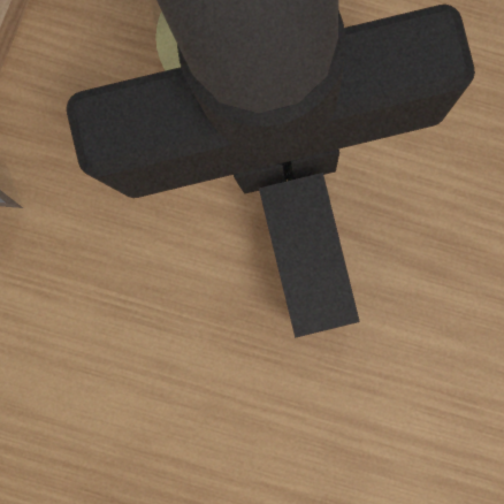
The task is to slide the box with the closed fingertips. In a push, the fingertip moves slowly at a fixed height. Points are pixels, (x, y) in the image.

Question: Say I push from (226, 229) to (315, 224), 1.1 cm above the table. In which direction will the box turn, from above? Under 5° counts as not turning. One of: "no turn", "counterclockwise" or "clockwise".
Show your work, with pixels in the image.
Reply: In the image, it goes mostly right.
The center of mass is at (309, 259).
The push's line passes above the center of mass.
Pushing right, above the center of mass, turns it clockwise.
Answer: clockwise
